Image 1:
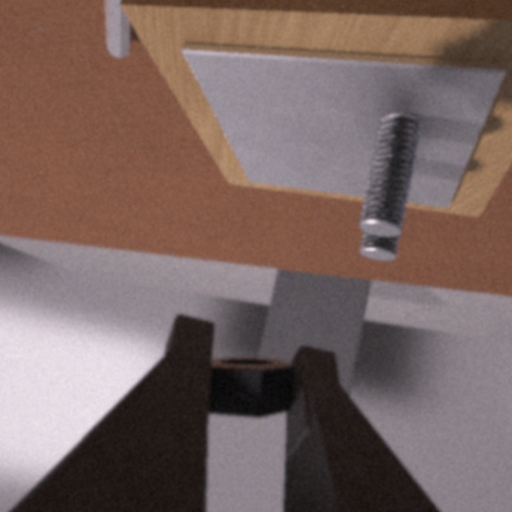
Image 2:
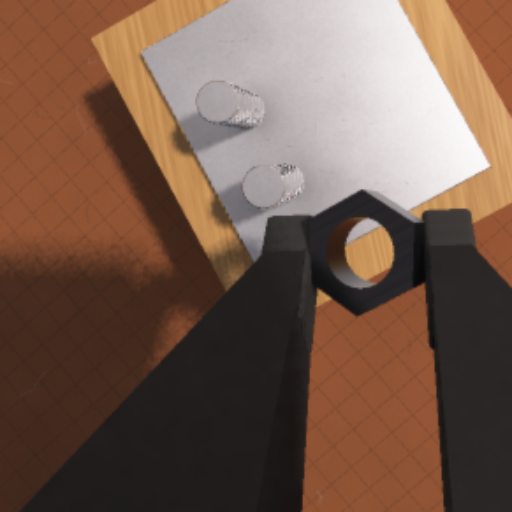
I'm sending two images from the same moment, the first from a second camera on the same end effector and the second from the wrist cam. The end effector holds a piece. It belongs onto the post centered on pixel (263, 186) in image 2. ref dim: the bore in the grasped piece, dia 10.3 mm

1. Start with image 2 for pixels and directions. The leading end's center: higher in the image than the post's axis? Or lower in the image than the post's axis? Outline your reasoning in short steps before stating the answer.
Leading end at [375, 249], post at [263, 186]
Gap along the axis ≈ 36.3 mm
Pushed straight on, it lands at [383, 225]
Its miss has a component of 37.9 px down in the image
Scale that way ≈ 4.6 px/mm
Offset = 37.9 / 4.6 = 8.2 mm
Answer: Lower
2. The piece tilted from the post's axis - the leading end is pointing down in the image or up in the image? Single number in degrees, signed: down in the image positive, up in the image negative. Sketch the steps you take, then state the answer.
Leading end at [375, 249]
10 mm back along its center line: [356, 252]
If it were straight, that would be at [372, 260]
The difference has a component of 6.6 px up in the image
At about 6.99 px/mm, that's 6.6 / 6.99 = 0.9 mm
Its tail end leans asin(0.9 / 10) = 5° that way, so its leading end points down in the image
Answer: 5
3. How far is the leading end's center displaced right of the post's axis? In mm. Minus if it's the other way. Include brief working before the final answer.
Leading end at [375, 249], post at [263, 186]
Gap along the axis ≈ 36.3 mm
Pushed straight on, it lands at [383, 225]
Its miss has a component of 120.5 px right
Scale that way ≈ 4.58 px/mm
Offset = 120.5 / 4.58 = 26.3 mm
Answer: 26.3
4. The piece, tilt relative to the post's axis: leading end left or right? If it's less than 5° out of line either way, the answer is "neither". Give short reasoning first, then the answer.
Leading end at [375, 249]
10 mm back along its center line: [356, 252]
If it were straight, that would be at [372, 260]
The difference has a component of 16.4 px left
At about 7.0 px/mm, that's 16.4 / 7.0 = 2.3 mm
Its tail end leans asin(2.3 / 10) = 13° that way, so its leading end points right
Answer: Right
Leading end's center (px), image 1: [246, 361]
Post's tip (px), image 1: [380, 229]
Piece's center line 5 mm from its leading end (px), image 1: [245, 388]
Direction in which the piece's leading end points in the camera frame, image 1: [0.02, -1.00, 0.02]
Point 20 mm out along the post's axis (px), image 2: [239, 191]
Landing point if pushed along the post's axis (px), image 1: [286, 184]
